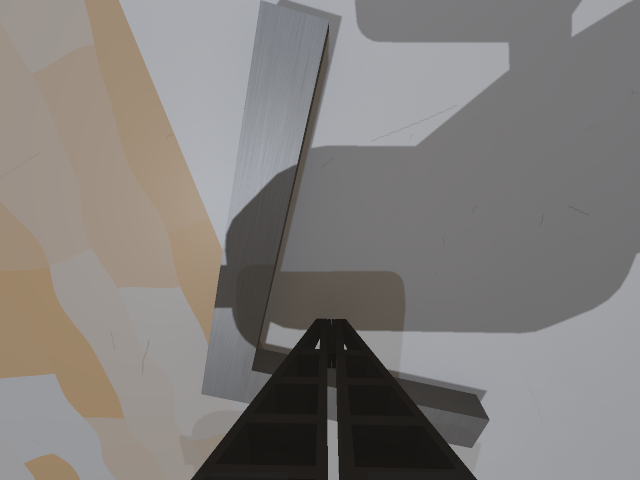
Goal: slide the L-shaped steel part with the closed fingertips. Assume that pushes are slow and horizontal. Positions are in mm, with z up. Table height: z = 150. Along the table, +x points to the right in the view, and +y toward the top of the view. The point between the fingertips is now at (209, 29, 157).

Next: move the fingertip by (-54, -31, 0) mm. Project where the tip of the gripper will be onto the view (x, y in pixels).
(202, 385)

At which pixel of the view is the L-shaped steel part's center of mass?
(307, 317)

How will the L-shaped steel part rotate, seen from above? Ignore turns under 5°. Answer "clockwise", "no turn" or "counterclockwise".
clockwise

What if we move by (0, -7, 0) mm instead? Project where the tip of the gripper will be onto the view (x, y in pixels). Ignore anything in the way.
(330, 341)
